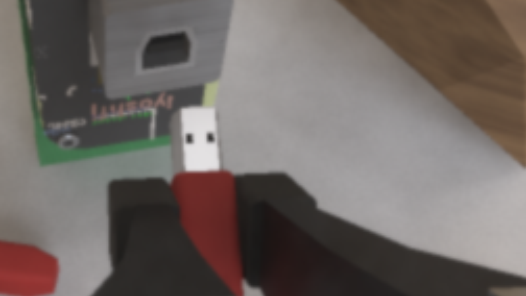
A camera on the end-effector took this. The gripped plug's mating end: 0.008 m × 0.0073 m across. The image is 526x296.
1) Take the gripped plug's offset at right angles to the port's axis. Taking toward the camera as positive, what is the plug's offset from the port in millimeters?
-4.1 mm
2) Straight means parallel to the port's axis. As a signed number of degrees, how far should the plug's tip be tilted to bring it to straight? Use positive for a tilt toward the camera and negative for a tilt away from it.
-14°
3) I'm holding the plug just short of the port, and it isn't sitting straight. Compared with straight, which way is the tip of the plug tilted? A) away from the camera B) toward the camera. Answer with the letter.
B
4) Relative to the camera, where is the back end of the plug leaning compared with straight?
Away from the camera
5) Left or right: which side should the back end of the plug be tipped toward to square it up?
Right
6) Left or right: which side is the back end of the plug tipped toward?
Left
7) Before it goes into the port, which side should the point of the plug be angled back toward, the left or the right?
It should be angled back toward the left.
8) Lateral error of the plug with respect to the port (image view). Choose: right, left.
Right
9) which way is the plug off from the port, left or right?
right
